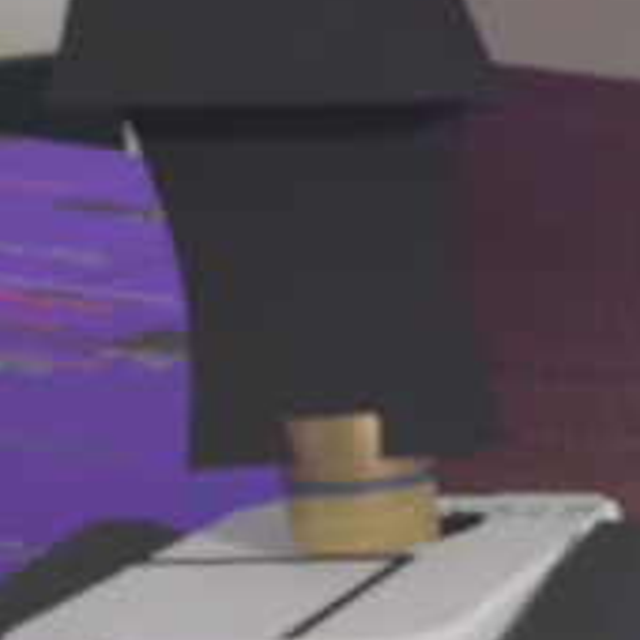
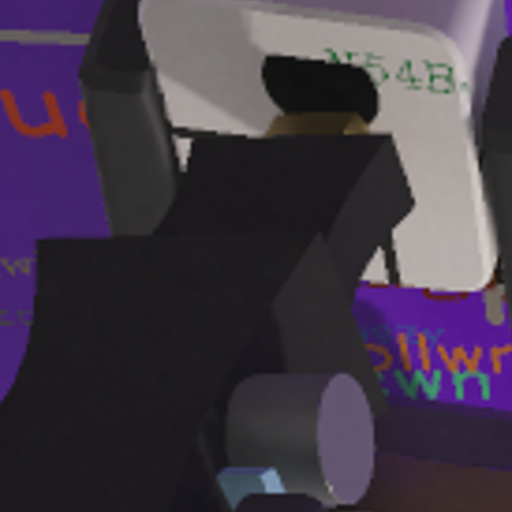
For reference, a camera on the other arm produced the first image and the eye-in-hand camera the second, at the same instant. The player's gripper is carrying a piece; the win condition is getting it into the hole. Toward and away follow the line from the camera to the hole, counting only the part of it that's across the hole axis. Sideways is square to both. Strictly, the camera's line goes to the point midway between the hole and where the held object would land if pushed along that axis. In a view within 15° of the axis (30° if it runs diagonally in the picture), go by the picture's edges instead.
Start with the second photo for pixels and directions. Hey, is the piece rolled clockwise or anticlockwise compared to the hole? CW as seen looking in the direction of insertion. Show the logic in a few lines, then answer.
Across its tip, its midline runs from [281, 137] to [371, 134]
Matched to the hole, that would run from [278, 129] to [373, 142]
So it's rolled about 11° anticlockwise
So: anticlockwise
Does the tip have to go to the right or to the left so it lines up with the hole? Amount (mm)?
left, 2.0 mm
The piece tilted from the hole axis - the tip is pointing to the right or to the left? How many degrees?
right, 3 degrees
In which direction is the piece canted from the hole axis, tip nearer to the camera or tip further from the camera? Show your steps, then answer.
If it were straight, the piece would be seen about 44° from end-on
It's seen about 38° from end-on
Its tail end leans 44 - 38 = 6° nearer to the camera, so its tip points further from the camera
So: further
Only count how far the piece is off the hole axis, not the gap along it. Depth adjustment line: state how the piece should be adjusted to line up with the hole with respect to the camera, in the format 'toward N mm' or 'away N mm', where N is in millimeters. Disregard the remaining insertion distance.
toward 4.8 mm
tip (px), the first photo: [368, 542]
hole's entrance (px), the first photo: [407, 526]
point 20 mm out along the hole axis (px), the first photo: [353, 250]
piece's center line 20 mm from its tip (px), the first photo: [323, 252]
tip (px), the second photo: [326, 135]
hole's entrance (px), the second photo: [321, 88]
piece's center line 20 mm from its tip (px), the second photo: [256, 260]
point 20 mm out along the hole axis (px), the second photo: [257, 233]
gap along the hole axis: 0.4 mm
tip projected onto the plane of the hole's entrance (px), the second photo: [327, 132]
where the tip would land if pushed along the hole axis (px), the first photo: [369, 548]
